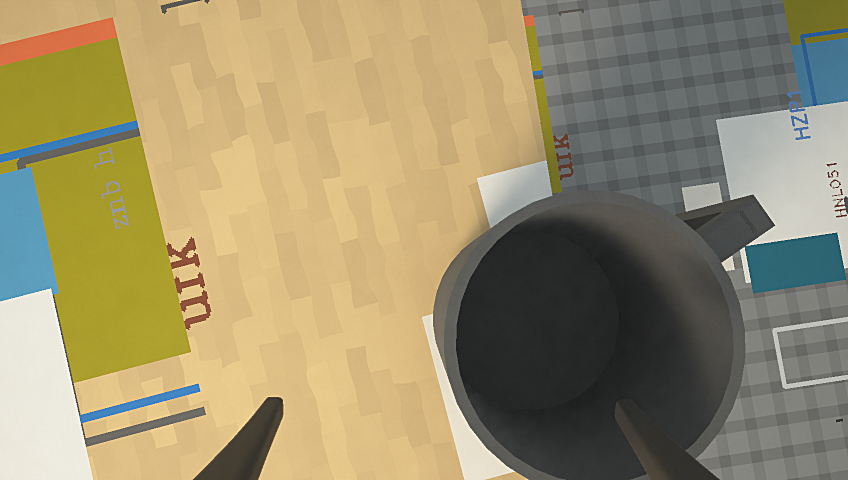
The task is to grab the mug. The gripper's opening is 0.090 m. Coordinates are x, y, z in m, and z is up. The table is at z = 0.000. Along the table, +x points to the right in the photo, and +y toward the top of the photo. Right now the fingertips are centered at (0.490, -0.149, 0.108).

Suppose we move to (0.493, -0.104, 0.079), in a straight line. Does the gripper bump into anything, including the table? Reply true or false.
false

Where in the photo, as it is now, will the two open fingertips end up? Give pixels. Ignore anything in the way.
(314, 247) and (590, 250)

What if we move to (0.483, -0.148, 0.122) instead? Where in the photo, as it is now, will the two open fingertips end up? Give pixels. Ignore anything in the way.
(240, 414) and (604, 417)

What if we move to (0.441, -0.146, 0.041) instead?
(193, 364) and (428, 366)

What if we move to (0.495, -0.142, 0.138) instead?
(274, 405) and (679, 407)

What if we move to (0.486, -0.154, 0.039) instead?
(312, 382) and (544, 383)
